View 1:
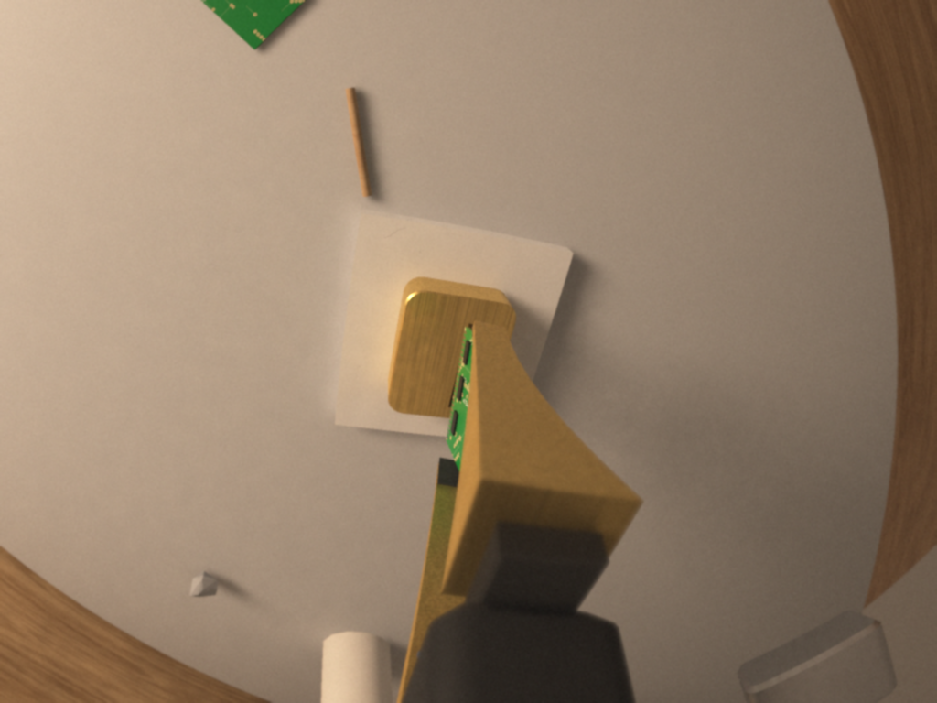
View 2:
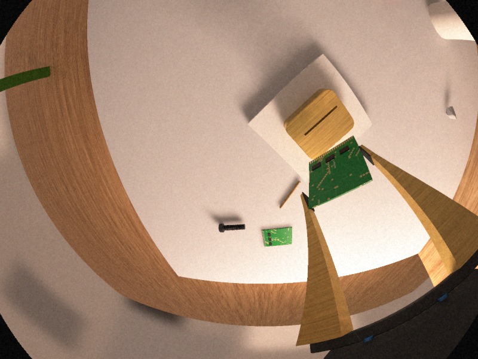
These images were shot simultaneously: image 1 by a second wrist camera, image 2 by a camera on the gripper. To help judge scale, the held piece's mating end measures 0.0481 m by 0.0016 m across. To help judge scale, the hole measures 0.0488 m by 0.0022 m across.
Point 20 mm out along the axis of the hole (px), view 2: (328, 124)
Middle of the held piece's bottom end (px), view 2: (330, 149)
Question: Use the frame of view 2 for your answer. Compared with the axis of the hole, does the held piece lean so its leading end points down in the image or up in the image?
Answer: Up
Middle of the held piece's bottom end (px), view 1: (457, 385)
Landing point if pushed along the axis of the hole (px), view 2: (316, 135)
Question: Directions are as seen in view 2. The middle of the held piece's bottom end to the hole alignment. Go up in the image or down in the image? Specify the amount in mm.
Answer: 17.6 mm up
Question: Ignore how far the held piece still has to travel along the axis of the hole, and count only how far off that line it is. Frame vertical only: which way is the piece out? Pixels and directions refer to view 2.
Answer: Toward the bottom
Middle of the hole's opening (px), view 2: (321, 120)
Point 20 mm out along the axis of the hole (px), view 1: (465, 389)
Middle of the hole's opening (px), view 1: (460, 367)
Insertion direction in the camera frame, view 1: [-0.14, -0.49, 0.86]
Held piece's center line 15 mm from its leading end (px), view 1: (464, 395)
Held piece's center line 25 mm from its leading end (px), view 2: (334, 167)
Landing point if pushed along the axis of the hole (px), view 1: (446, 338)
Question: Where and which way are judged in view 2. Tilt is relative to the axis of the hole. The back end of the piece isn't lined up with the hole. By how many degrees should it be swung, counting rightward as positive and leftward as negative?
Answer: +11°
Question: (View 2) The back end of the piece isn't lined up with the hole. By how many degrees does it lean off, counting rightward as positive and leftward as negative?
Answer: -11°
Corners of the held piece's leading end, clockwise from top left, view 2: (309, 161), (352, 135), (353, 136), (310, 163)
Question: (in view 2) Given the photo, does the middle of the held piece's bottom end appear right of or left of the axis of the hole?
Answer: Left
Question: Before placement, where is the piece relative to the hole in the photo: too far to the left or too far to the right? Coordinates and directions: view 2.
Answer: It's too far to the left.
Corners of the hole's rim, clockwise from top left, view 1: (468, 323), (473, 324), (452, 407), (448, 407)
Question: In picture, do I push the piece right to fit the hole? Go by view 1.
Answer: Yes
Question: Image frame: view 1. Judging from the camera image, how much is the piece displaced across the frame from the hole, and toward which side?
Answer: 3.2 mm toward the left
